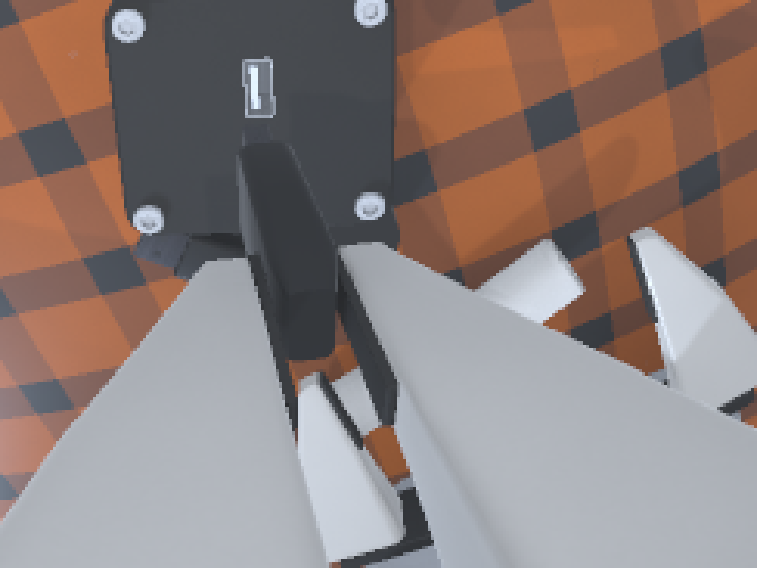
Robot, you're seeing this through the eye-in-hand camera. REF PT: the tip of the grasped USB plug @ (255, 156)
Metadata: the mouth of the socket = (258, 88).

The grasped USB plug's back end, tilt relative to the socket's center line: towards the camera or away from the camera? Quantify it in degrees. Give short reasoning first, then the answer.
If it were straight, the grasped USB plug would be seen about 28° from end-on
It's seen about 25° from end-on
Its back end leans 28 - 25 = 3° towards the camera, so its tip points away from the camera
=> Towards, 3 degrees
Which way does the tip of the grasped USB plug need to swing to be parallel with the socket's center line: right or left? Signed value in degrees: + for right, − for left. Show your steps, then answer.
Tip at (255, 156)
50 mm back along its center line: (310, 323)
If it were straight, that would be at (262, 349)
The difference has a component of 48.8 px right
At about 8.54 px/mm, that's 48.8 / 8.54 = 5.7 mm
Its back end leans asin(5.7 / 50) = 7° that way, so its tip points left
=> +7
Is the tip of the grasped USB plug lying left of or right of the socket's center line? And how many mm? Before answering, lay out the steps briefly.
Tip at (255, 156), socket at (258, 88)
Gap along the axis ≈ 30.8 mm
Pushed straight in, it lands at (251, 87)
Its miss has a component of 6.9 px left
Scale that way ≈ 4.81 px/mm
Offset = 6.9 / 4.81 = 1.4 mm
=> Left, 1.4 mm
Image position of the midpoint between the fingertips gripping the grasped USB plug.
(292, 267)
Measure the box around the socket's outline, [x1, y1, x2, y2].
[244, 59, 272, 117]
